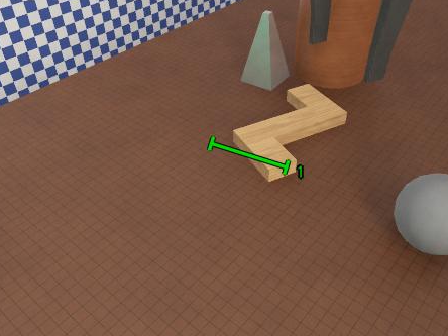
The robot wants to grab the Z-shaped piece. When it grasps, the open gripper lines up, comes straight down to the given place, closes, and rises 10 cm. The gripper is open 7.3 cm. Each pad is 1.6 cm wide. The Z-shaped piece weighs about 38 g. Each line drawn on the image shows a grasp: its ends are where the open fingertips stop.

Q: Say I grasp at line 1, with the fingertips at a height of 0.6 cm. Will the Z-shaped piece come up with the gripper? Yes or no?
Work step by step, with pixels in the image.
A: Open fingertips: (211, 143) and (286, 167)
Way in: a finger hits the Z-shaped piece at (293, 156).
Answer: No
